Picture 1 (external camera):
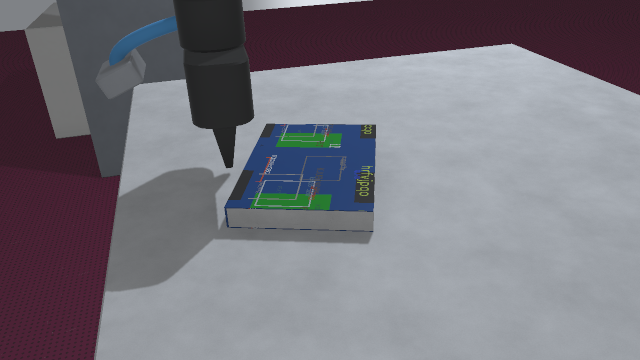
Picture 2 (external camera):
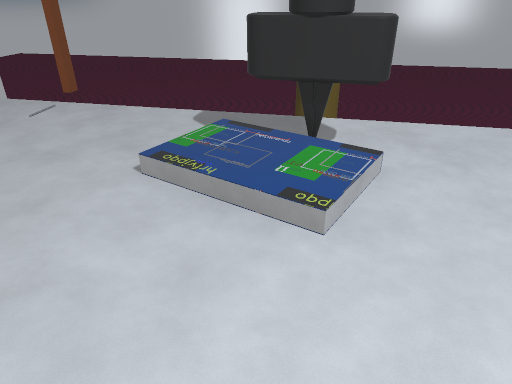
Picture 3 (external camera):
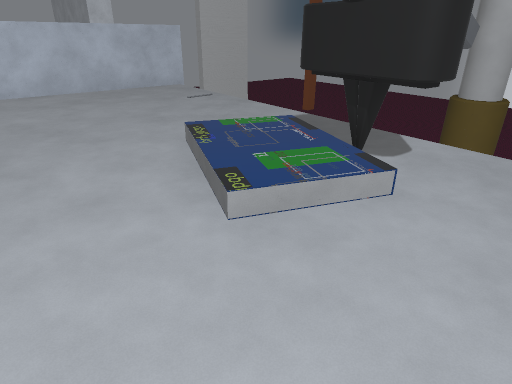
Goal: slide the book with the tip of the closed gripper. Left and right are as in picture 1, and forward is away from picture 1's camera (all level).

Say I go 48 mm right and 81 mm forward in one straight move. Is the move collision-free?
No.
